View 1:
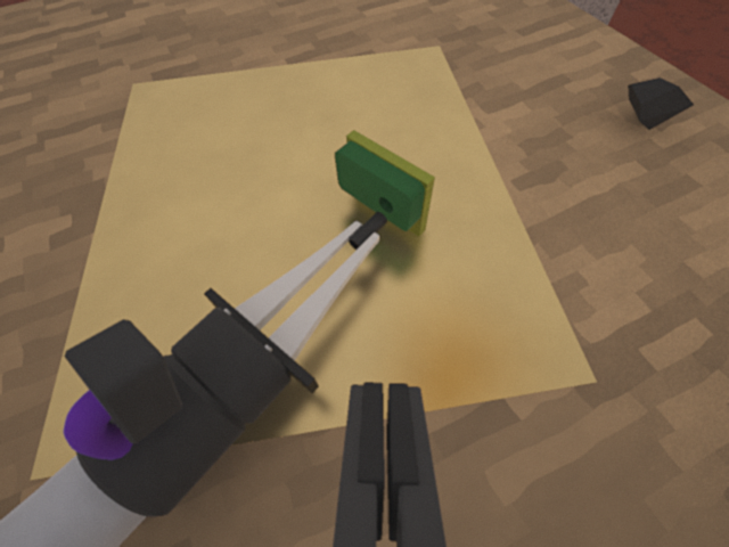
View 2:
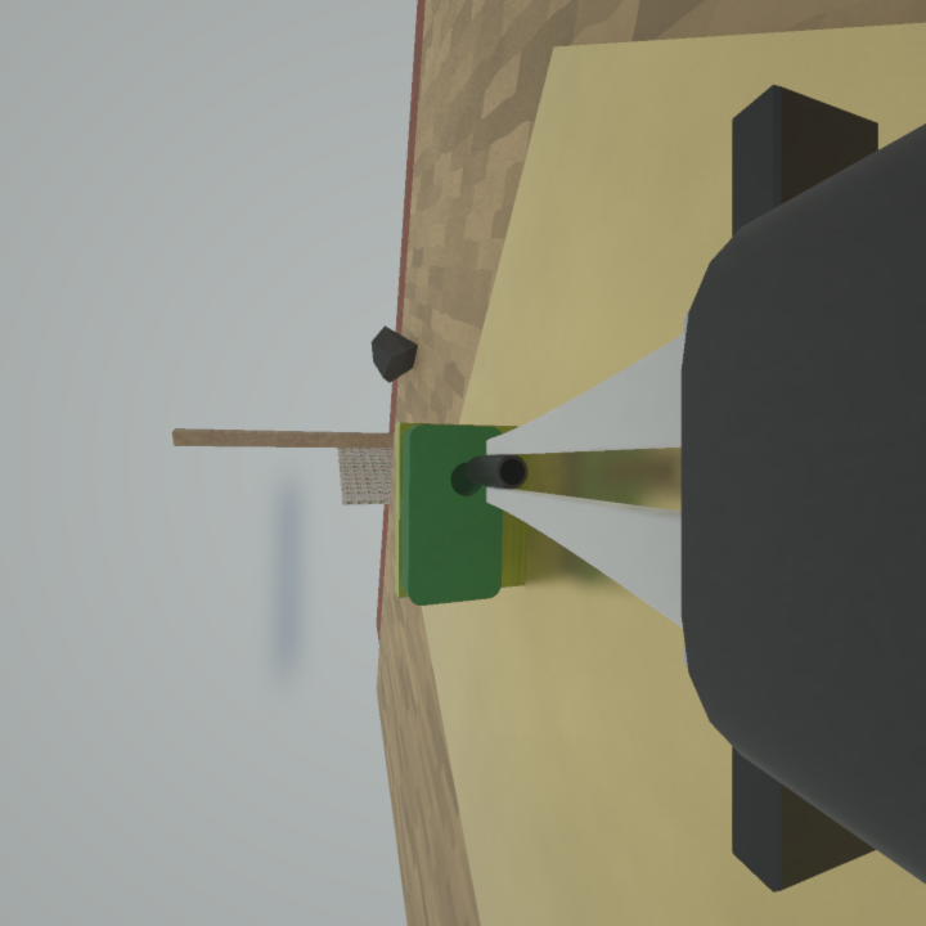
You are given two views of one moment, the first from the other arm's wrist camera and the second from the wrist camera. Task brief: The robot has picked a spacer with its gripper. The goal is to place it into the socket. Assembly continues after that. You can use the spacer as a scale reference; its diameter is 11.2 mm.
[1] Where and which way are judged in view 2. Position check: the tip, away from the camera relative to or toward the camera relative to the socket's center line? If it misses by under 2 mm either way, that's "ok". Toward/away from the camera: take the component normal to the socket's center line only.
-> ok
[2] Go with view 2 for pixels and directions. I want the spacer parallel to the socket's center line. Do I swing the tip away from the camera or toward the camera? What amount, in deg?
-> toward, 1 deg
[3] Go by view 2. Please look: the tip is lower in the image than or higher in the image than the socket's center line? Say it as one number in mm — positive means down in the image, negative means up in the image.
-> -4.4
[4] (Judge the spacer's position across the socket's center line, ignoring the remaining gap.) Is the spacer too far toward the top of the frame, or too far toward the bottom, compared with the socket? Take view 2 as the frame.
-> Too far toward the top
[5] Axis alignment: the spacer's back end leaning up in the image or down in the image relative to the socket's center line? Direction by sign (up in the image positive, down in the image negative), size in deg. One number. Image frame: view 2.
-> 2
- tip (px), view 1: (381, 217)
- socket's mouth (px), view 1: (385, 205)
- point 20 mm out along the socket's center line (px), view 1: (367, 221)
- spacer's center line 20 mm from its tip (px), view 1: (363, 235)
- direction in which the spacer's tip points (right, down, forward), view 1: [0.64, -0.68, 0.37]
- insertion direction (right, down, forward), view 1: [0.67, -0.66, 0.35]
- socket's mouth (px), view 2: (467, 479)
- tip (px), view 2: (479, 470)
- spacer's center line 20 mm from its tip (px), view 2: (499, 471)
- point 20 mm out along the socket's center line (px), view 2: (485, 483)
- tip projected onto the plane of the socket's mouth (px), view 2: (470, 468)
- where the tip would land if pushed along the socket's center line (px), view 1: (390, 209)
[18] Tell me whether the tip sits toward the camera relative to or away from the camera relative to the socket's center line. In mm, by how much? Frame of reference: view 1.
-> toward, 0.6 mm
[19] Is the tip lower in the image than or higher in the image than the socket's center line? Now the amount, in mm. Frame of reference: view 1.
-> lower, 4.4 mm
